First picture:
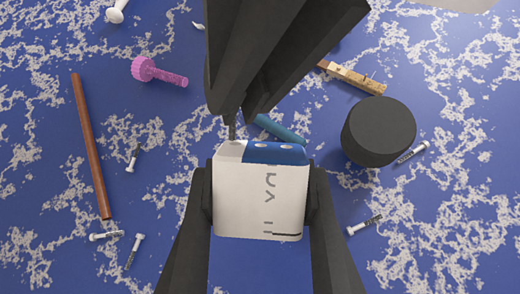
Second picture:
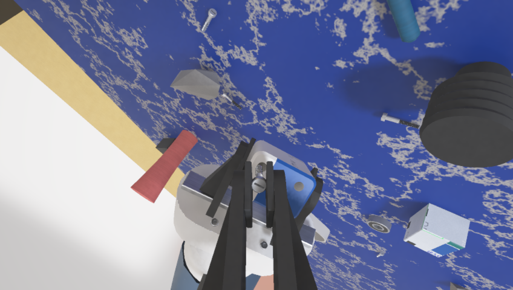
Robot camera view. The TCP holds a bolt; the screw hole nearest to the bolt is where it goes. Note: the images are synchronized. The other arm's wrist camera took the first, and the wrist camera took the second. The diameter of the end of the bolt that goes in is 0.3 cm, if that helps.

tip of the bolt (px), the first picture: (232, 140)
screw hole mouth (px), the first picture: (235, 143)
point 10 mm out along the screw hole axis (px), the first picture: (235, 117)
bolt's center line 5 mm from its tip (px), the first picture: (232, 126)
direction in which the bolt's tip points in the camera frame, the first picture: [-0.05, 0.96, 0.28]
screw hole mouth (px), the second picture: (261, 167)
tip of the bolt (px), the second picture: (259, 168)
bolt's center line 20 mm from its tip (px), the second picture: (259, 182)
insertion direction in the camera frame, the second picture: [0.01, -0.19, 0.98]
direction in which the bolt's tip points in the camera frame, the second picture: [0.01, -0.19, 0.98]
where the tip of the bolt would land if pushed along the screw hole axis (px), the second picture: (259, 167)
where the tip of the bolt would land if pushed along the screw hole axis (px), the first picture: (231, 143)

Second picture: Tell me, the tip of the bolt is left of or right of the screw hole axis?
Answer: left

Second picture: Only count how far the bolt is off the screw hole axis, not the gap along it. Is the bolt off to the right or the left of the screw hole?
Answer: It's off to the left.

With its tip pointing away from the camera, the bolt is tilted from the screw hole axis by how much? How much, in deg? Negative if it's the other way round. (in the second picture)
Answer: 0
